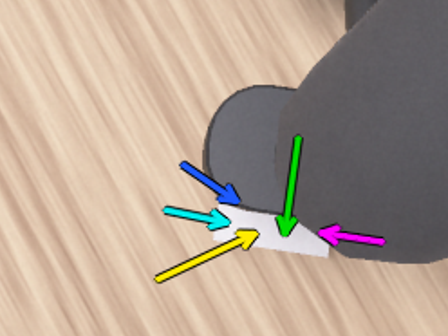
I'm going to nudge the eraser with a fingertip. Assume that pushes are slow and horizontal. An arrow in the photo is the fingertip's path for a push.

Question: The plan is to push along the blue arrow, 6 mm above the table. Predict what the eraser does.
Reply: It slides along with almost no turn.
